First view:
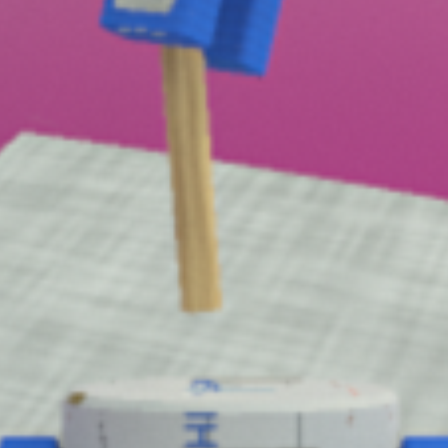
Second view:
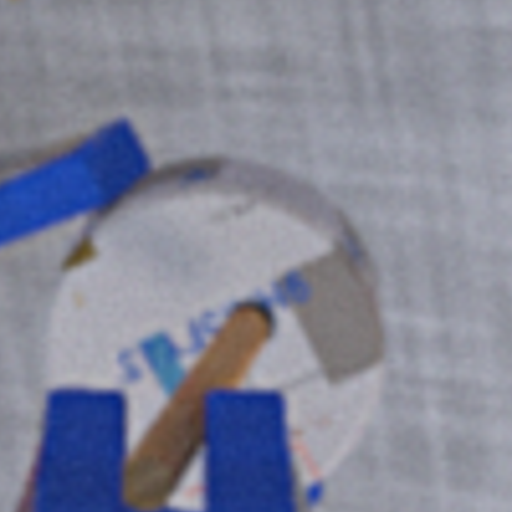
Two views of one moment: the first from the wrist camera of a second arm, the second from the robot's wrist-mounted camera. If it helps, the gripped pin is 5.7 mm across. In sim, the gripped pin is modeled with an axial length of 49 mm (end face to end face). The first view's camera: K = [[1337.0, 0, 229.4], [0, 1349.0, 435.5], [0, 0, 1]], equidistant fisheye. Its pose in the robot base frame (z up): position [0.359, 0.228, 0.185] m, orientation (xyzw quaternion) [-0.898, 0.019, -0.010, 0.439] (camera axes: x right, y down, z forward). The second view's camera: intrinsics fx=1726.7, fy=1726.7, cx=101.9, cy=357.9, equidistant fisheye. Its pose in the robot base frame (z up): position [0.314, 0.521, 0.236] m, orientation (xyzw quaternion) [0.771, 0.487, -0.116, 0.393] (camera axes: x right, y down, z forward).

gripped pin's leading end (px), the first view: [201, 309]
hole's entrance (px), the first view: [217, 384]
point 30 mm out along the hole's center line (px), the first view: [217, 163]
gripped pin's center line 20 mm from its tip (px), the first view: [190, 163]
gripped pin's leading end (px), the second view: [246, 330]
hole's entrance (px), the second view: [250, 322]
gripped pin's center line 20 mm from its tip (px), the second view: [211, 384]
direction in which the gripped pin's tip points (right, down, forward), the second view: [0.27, -0.31, 0.91]
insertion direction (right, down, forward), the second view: [0.12, -0.33, 0.94]
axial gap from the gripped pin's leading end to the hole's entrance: 10.2 mm
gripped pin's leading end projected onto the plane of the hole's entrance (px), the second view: [250, 305]
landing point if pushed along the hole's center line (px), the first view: [201, 383]
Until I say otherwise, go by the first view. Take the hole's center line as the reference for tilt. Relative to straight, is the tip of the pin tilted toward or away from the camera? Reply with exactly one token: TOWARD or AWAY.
AWAY
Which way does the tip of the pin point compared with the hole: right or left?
Right
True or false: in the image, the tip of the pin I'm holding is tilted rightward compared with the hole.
True
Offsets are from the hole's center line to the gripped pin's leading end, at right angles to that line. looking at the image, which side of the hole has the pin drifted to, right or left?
left
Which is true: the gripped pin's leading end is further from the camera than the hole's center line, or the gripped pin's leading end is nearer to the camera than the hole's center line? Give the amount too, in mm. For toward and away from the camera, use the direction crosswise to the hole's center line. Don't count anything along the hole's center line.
1.0 mm further
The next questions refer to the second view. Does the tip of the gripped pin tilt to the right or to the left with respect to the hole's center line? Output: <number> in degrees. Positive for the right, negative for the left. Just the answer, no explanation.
9
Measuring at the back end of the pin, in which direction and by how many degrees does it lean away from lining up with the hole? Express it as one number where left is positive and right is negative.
+9°
